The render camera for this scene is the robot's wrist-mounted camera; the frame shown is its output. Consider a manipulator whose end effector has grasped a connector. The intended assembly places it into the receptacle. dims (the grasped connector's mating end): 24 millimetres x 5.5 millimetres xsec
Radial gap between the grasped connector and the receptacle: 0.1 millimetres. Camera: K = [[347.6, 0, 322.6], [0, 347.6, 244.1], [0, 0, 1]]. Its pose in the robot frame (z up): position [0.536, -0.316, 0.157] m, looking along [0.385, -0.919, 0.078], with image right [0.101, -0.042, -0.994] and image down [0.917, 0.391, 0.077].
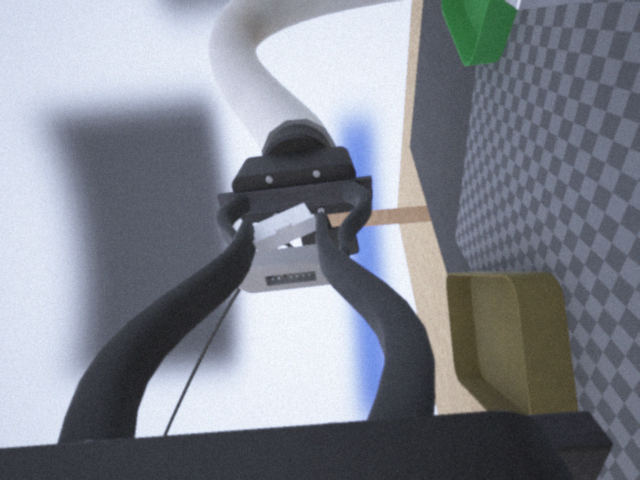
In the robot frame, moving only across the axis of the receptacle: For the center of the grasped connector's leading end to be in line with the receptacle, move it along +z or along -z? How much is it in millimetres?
+z, 0.6 mm
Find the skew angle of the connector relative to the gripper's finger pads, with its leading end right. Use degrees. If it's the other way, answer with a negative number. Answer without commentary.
-15
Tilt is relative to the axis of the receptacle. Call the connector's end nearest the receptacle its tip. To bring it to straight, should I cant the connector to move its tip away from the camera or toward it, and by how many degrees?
Tip toward the camera, 3°
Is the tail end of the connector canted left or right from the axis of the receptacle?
Right
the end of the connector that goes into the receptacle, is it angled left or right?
left
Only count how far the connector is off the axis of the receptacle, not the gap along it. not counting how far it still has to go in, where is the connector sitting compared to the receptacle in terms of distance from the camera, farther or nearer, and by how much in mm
nearer, 31.8 mm
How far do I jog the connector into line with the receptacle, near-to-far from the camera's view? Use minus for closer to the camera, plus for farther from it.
+31.8 mm
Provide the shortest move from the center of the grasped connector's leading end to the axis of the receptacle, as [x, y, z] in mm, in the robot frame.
[32.6, -3.7, 0.6]
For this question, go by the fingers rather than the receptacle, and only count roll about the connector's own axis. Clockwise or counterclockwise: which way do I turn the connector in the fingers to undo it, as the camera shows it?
clockwise
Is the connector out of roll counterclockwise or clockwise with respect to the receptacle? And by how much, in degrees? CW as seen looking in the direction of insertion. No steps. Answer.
Counterclockwise, 13°
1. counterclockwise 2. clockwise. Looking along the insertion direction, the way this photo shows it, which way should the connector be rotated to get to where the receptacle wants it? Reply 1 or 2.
2
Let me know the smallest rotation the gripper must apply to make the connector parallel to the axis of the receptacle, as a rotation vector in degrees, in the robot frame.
[14, -2, 0]
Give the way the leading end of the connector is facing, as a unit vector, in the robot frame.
[-0.11, -0.95, 0.30]
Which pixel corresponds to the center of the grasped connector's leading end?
(280,219)
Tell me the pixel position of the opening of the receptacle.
(290,278)
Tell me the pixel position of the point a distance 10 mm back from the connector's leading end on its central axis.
(284,229)
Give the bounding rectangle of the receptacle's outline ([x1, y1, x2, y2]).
[264, 270, 316, 286]
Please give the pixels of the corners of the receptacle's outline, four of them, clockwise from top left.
(264,276), (315,270), (316,280), (267,286)
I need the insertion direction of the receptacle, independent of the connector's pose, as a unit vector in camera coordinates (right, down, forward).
[-0.03, -0.49, 0.87]
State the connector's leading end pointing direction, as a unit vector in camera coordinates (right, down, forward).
[-0.27, -0.45, 0.85]
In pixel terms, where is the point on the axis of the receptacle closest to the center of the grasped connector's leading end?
(290,282)
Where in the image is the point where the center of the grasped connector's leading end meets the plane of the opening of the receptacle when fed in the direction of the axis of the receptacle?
(280,216)
